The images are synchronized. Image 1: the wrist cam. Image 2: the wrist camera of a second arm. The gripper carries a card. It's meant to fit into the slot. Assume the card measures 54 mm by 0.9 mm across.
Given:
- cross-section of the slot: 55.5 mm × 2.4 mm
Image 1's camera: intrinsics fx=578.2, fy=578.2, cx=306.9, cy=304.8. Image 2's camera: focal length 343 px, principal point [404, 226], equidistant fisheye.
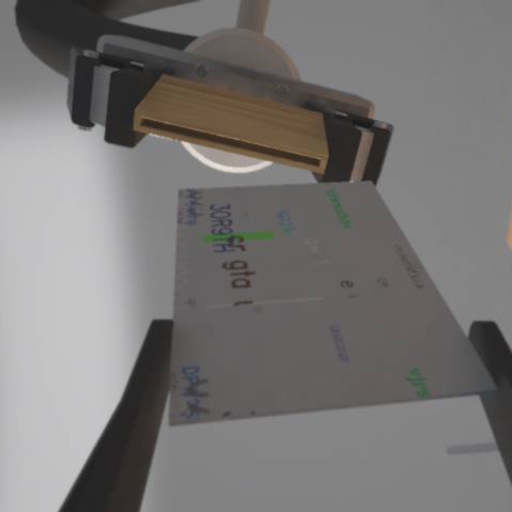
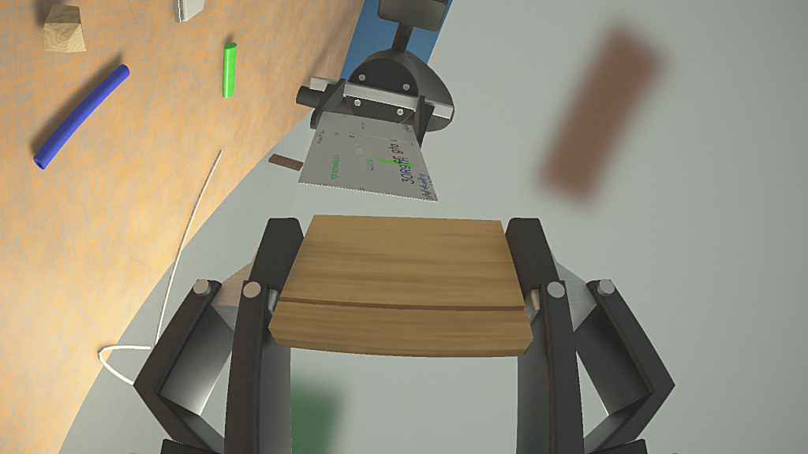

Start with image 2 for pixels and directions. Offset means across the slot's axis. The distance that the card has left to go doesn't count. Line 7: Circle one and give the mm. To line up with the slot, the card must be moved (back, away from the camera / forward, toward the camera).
Forward, toward the camera, 3.5 mm
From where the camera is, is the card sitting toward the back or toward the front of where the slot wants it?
back
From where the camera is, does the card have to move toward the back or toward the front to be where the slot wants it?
front
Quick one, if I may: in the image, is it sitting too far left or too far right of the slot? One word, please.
left
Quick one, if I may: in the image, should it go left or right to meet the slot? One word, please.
right
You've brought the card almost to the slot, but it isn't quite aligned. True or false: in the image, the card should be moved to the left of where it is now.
False
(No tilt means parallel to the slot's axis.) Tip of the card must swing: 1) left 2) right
1
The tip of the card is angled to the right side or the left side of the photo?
It is angled to the right side.
